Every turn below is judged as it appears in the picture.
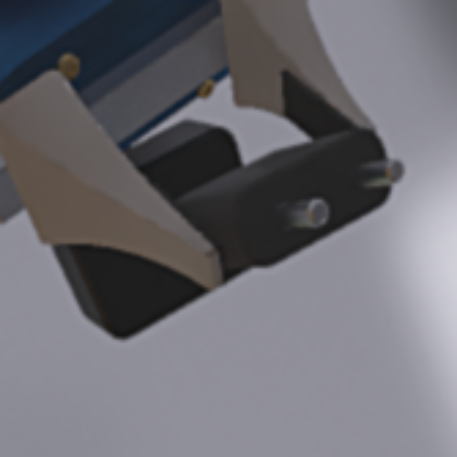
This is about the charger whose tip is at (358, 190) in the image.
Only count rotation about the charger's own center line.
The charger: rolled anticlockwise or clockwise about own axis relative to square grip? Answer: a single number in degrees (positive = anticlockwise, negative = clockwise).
-8
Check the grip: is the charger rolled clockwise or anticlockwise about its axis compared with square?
clockwise
